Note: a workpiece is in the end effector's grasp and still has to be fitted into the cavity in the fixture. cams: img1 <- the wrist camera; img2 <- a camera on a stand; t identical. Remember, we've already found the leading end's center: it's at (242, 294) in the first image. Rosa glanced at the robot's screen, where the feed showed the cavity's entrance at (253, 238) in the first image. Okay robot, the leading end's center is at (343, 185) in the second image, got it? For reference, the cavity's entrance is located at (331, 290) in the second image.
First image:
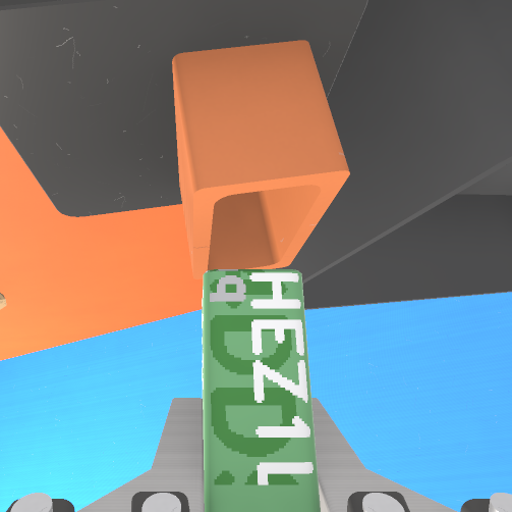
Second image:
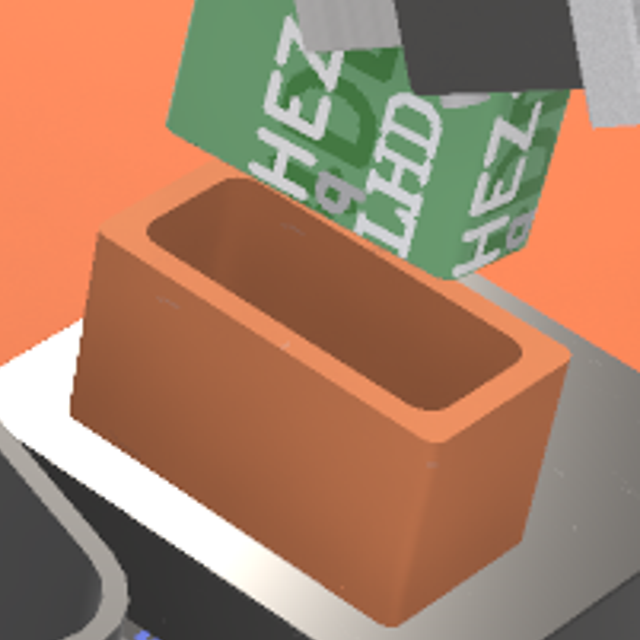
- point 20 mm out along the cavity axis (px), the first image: (275, 340)
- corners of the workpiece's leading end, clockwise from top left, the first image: (206, 269), (301, 269), (265, 310), (203, 310)
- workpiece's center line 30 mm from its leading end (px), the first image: (247, 465)
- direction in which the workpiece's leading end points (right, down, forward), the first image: [0.00, -0.95, 0.33]
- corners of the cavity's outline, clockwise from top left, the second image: (134, 231), (239, 170), (534, 351), (430, 418)
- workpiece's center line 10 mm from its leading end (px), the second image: (365, 102)
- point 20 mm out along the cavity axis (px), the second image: (365, 137)
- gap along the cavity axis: 9.8 mm
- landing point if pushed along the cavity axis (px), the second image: (327, 259)
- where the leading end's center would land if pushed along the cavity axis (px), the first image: (233, 247)
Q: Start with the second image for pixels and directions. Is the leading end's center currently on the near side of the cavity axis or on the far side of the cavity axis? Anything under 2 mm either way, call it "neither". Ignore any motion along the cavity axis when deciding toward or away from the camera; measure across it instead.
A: far side
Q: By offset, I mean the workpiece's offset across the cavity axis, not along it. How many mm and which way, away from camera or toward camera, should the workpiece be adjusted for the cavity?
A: 5.2 mm toward the camera.
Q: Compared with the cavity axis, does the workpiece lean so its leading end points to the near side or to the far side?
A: near side
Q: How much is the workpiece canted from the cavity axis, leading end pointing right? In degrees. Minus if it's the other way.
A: -2.3
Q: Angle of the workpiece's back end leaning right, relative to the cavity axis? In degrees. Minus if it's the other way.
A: +2.3
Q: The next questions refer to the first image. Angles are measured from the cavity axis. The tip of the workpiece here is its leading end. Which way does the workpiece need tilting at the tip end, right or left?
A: Left
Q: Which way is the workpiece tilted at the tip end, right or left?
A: Right
